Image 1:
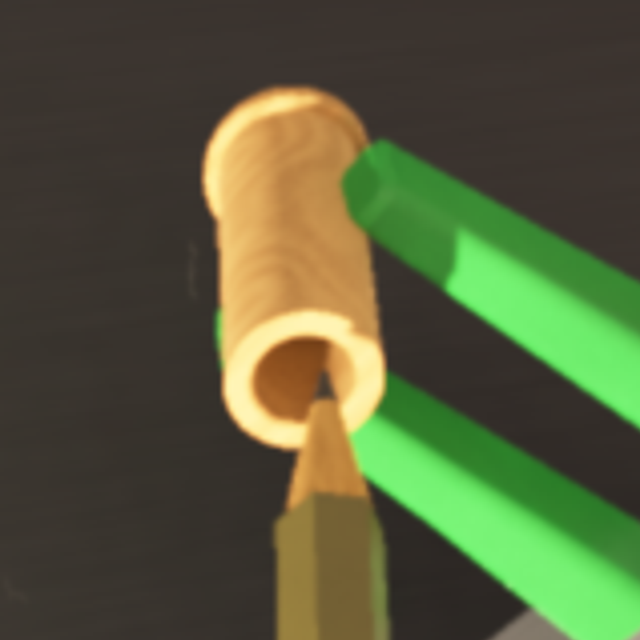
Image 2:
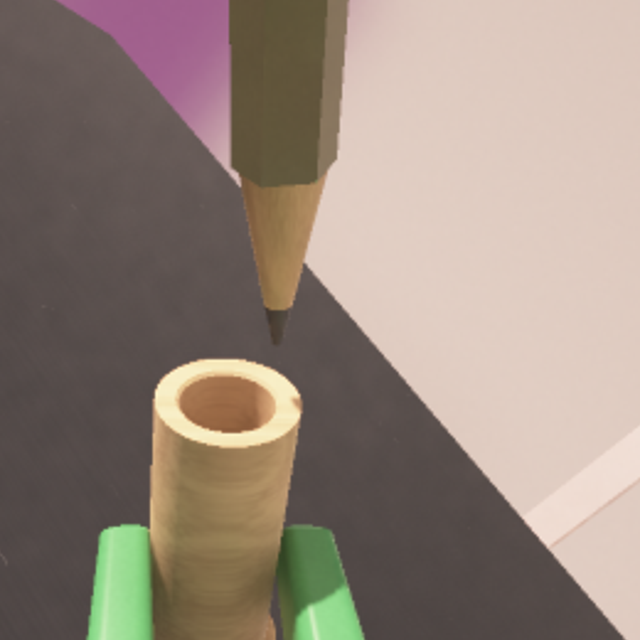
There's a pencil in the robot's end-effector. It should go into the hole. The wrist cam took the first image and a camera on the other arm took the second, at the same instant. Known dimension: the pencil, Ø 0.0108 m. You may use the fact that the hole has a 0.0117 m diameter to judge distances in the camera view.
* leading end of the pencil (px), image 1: (324, 374)
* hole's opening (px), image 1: (304, 382)
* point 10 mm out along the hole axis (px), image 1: (308, 439)
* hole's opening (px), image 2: (227, 400)
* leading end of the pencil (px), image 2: (276, 342)
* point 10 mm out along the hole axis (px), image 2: (234, 328)
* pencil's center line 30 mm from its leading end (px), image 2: (286, 86)
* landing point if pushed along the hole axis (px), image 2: (270, 388)
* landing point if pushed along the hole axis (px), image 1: (321, 337)

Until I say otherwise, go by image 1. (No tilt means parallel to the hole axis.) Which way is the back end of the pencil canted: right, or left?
It's canted left.

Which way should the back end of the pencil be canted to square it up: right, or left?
It should be canted right.

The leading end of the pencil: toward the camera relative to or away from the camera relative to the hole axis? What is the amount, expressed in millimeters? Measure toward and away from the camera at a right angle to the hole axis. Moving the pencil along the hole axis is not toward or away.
toward, 5.5 mm

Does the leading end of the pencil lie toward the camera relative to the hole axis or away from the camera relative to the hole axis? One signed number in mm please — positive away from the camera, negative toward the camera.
-5.5

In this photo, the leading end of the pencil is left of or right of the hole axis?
right

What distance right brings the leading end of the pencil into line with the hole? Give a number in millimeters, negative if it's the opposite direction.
-2.2

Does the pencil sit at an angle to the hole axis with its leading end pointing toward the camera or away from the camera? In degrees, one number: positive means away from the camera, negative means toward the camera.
-5

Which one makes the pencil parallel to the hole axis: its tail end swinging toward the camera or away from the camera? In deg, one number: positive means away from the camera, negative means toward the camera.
-5

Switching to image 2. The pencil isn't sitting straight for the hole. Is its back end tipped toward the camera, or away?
Toward

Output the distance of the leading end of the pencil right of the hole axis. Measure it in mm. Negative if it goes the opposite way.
5.0

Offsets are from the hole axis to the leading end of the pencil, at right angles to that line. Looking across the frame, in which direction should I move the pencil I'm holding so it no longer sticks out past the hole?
To the left.
